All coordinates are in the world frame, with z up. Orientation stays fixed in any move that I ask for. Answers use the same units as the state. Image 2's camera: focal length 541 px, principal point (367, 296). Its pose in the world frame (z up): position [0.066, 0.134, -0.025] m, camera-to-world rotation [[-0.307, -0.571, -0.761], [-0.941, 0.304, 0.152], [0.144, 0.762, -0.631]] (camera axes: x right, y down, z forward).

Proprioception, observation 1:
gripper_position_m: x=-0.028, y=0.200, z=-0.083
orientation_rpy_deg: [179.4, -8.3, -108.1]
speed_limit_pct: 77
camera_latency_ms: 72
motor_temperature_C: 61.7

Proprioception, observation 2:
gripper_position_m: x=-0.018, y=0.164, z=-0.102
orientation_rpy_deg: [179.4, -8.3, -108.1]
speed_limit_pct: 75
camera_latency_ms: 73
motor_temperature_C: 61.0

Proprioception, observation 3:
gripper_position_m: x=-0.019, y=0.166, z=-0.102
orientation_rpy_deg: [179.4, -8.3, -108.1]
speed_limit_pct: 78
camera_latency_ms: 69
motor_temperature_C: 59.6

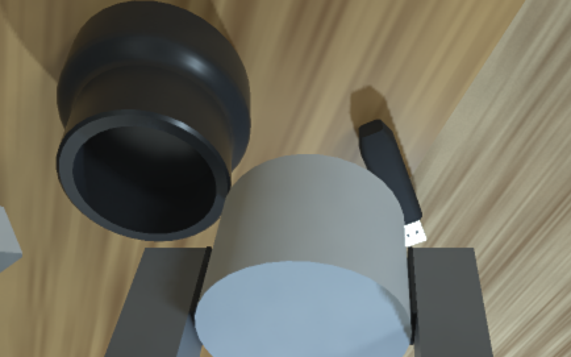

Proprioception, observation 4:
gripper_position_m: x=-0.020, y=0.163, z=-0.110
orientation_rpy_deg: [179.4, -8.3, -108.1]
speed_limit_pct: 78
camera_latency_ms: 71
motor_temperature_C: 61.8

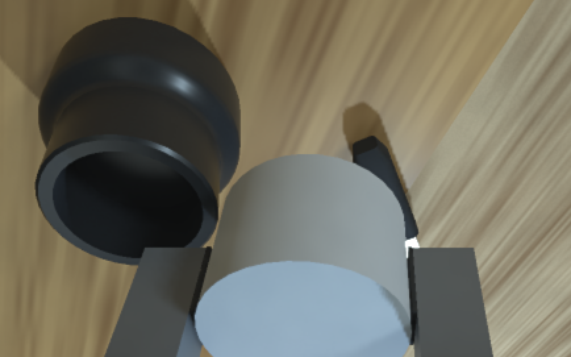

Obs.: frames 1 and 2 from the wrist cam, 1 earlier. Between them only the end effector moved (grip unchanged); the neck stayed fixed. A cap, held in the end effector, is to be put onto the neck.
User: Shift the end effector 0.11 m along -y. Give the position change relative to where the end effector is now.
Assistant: x=0.000, y=-0.110, z=0.000
